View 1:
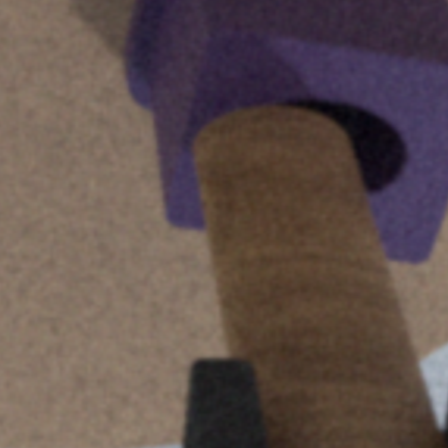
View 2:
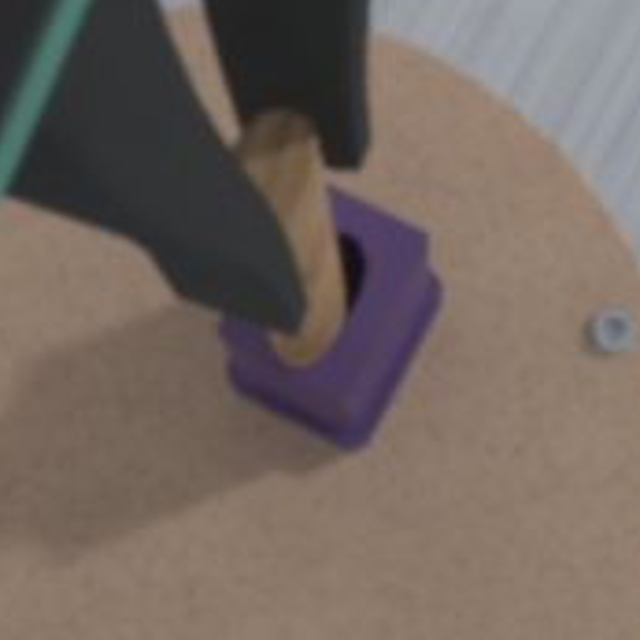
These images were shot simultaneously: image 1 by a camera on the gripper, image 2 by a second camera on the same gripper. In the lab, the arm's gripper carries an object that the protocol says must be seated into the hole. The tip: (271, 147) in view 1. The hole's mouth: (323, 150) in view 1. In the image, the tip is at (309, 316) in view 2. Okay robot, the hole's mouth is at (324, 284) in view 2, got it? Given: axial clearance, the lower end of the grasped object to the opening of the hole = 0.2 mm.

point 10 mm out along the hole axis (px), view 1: (339, 207)
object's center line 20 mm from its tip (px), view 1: (300, 267)
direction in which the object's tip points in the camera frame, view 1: [0.01, -0.57, 0.82]
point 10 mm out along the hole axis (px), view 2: (319, 264)
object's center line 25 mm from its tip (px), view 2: (294, 265)
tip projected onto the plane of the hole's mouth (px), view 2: (309, 316)
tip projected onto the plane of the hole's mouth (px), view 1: (270, 146)
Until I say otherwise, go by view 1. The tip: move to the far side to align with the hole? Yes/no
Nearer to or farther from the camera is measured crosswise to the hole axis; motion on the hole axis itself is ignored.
yes
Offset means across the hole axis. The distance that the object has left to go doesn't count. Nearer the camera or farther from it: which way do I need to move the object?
Farther from it.
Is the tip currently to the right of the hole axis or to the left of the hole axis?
left
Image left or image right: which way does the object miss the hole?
Image left
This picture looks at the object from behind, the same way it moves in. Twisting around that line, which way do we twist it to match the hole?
Clockwise.
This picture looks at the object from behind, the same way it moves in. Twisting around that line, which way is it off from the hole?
Counterclockwise.
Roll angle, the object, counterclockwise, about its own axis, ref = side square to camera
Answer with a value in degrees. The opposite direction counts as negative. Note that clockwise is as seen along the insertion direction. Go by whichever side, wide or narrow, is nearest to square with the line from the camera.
-18
